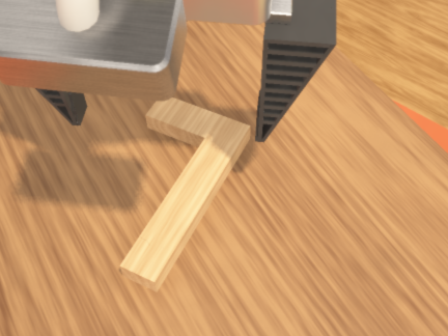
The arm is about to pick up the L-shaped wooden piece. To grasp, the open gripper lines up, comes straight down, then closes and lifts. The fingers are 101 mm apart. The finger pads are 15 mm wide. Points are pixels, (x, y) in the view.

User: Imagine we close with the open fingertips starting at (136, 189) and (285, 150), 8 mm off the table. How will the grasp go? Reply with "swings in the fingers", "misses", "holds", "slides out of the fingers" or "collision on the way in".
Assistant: holds
